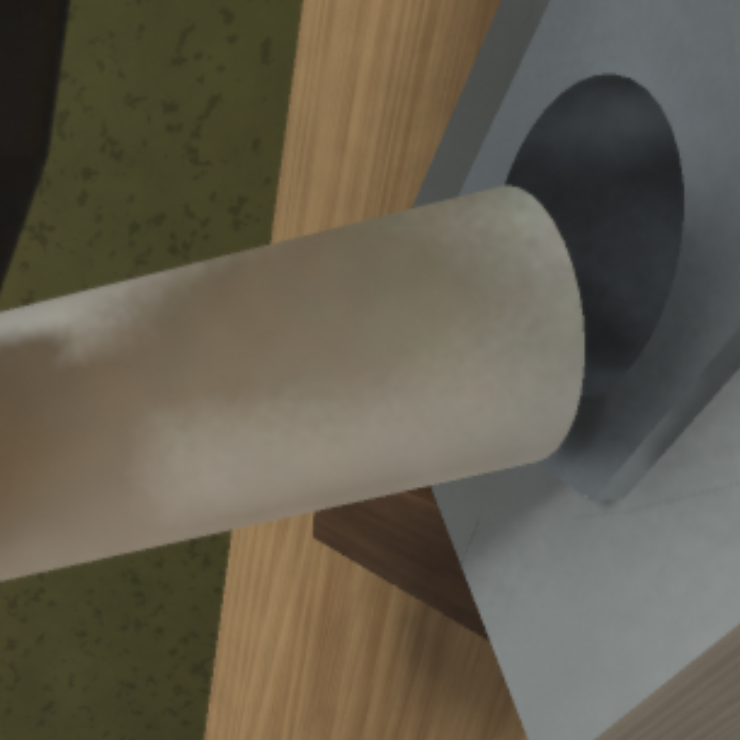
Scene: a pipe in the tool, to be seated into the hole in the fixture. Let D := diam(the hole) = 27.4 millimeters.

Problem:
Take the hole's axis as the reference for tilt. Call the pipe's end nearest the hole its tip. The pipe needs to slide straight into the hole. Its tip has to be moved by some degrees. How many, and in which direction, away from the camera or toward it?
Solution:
5 degrees, away from the camera.
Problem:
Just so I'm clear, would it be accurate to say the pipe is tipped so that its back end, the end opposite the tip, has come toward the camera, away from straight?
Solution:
No
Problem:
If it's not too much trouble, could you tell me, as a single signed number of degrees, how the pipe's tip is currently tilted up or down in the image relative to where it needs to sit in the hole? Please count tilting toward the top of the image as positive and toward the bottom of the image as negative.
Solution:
+9°
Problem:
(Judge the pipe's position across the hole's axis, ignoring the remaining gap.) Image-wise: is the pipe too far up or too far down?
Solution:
Too far down
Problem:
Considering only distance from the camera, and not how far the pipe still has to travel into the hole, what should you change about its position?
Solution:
Move it closer to the camera
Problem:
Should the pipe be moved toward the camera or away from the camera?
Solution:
toward the camera
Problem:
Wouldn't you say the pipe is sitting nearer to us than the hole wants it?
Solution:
No
